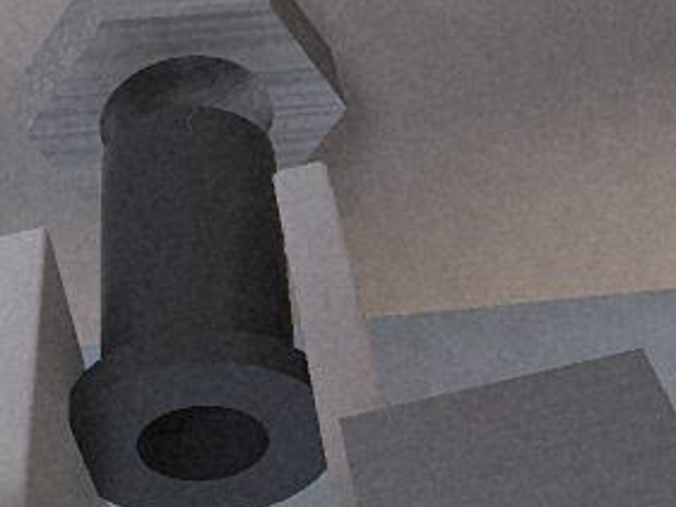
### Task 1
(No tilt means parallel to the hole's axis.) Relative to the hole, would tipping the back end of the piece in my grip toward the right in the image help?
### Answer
Yes

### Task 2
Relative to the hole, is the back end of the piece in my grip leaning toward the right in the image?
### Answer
No

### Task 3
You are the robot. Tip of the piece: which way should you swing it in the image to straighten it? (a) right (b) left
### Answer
b

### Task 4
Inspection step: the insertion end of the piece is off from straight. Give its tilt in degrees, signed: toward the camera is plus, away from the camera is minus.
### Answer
4°
